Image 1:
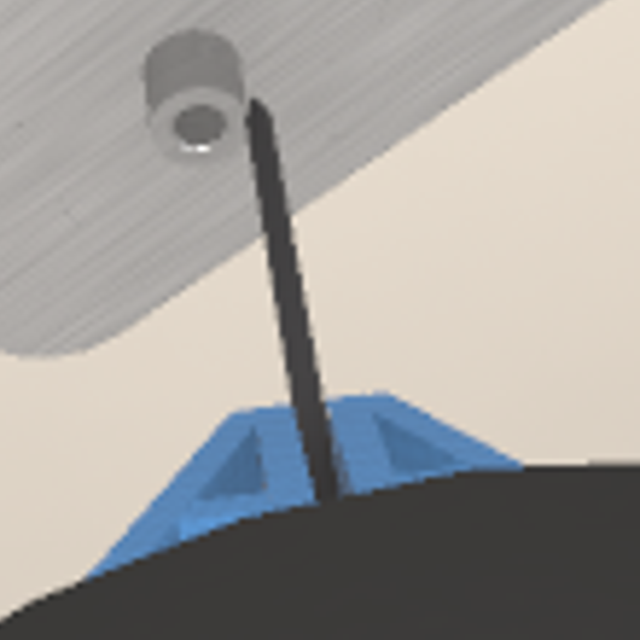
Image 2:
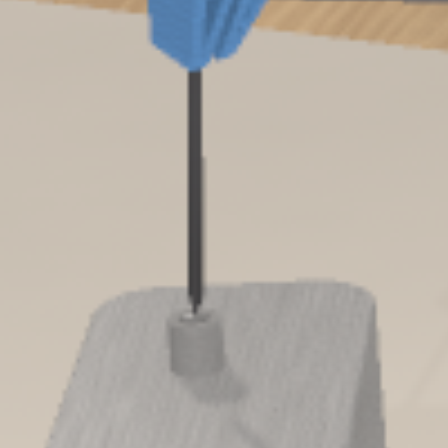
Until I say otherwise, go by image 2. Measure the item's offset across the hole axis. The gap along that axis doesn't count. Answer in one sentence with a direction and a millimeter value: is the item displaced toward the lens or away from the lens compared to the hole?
It is displaced 5.9 mm toward the lens.

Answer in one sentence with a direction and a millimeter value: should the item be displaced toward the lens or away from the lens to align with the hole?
It should be displaced 5.9 mm away from the lens.

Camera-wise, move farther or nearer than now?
Farther

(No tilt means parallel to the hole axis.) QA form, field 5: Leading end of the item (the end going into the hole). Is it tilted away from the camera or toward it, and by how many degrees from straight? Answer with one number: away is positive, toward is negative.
3°

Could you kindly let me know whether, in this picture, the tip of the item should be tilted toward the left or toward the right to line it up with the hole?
The tip should be tilted toward the right.

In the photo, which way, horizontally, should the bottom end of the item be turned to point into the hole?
Right

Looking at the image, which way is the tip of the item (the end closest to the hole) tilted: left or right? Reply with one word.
left
